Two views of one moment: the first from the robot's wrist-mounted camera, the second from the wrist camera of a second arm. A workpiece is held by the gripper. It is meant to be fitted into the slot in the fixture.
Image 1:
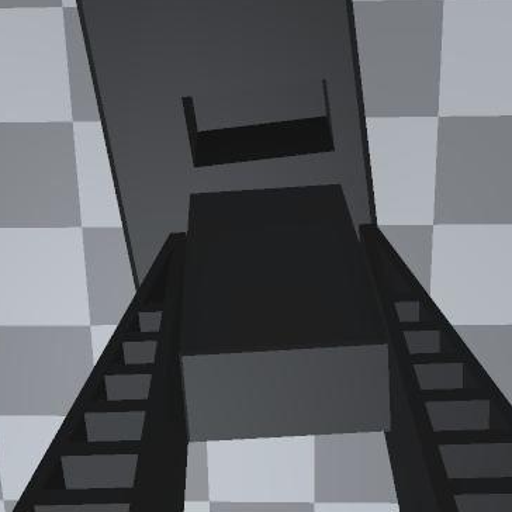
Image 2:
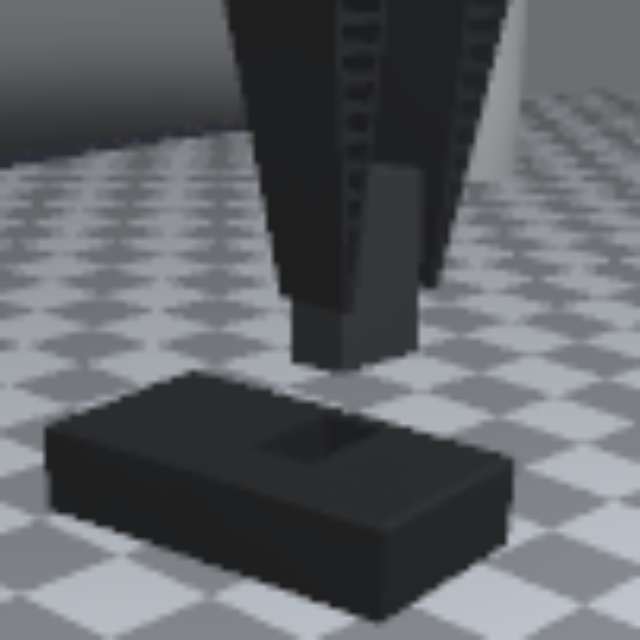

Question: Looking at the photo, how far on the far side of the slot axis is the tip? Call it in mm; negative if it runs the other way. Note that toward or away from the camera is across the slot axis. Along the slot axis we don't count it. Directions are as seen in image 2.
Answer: -4.9
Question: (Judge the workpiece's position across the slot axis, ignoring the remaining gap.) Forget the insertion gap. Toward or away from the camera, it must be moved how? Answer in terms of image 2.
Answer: Away from the camera
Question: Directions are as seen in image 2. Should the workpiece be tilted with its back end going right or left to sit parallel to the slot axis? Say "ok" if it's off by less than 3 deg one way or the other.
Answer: ok
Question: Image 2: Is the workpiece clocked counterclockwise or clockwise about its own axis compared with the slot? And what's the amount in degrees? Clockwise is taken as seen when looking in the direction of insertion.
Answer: clockwise, 4 deg
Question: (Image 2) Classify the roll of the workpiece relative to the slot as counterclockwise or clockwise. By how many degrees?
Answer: clockwise, 4 deg
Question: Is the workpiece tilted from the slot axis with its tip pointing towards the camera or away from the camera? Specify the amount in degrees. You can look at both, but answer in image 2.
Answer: towards, 3 deg
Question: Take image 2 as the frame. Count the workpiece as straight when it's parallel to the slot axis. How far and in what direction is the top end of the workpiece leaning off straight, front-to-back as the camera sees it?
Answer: 3° away from the camera
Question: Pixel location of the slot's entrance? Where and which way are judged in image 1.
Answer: [258, 124]
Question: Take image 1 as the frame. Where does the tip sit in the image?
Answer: [267, 222]
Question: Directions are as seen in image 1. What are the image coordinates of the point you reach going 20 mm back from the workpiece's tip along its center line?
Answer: [275, 292]
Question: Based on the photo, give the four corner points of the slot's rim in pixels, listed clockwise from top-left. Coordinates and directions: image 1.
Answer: [181, 97], [325, 79], [334, 151], [193, 167]
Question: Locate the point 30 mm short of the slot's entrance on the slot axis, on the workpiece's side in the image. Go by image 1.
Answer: [262, 210]
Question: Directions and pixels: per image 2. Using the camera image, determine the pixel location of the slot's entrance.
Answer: [318, 438]
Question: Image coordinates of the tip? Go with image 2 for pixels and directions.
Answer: [355, 358]
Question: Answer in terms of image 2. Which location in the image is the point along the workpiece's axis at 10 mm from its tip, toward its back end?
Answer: [356, 312]
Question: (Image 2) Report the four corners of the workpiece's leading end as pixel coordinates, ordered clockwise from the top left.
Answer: [291, 364], [368, 343], [416, 354], [341, 375]
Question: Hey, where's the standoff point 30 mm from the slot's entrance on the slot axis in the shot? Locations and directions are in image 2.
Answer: [323, 306]
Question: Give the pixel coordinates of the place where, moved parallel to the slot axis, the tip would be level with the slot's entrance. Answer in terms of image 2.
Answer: [350, 447]
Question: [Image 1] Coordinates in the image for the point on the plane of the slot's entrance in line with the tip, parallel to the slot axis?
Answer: [264, 163]
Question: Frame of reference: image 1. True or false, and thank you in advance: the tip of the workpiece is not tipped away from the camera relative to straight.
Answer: False
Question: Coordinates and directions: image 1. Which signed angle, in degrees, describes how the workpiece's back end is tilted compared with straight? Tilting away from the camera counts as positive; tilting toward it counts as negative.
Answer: -3°
